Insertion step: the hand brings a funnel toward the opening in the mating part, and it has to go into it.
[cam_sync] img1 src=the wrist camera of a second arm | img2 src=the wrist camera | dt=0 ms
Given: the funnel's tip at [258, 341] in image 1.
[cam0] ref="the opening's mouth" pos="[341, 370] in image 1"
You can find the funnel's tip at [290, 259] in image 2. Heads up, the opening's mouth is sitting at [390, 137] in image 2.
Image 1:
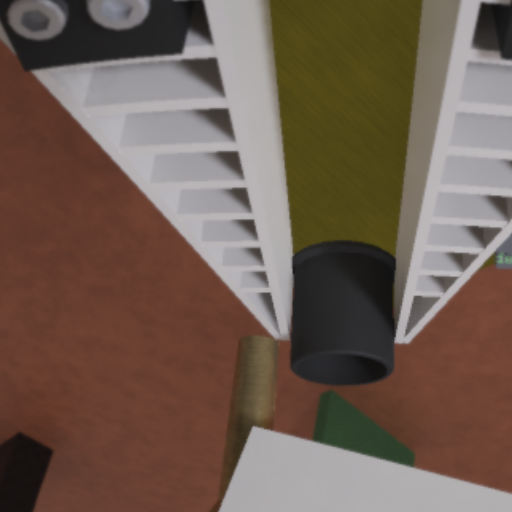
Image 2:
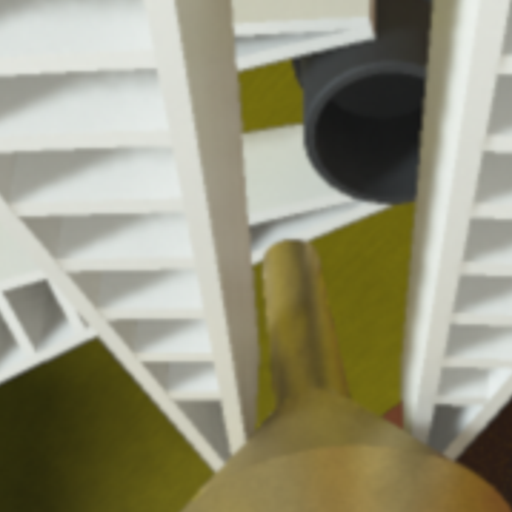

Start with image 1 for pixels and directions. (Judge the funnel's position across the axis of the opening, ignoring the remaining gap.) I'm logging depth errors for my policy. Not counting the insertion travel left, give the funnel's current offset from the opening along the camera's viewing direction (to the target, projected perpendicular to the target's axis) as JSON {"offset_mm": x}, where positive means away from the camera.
{"offset_mm": -15.8}

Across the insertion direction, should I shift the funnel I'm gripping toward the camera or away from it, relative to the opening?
I should shift it away from the camera.

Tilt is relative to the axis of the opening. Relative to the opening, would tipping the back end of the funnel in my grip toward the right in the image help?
Yes

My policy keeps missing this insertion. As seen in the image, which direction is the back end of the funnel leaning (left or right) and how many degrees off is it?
Left, 3 degrees

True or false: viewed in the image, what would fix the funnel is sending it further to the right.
True

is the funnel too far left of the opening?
yes
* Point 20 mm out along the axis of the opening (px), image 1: [339, 466]
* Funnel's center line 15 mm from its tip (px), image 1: [251, 421]
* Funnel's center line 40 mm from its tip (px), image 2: [323, 482]
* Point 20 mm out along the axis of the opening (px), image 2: [400, 229]
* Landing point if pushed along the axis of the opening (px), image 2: [290, 257]
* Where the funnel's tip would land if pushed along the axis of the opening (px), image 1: [259, 338]
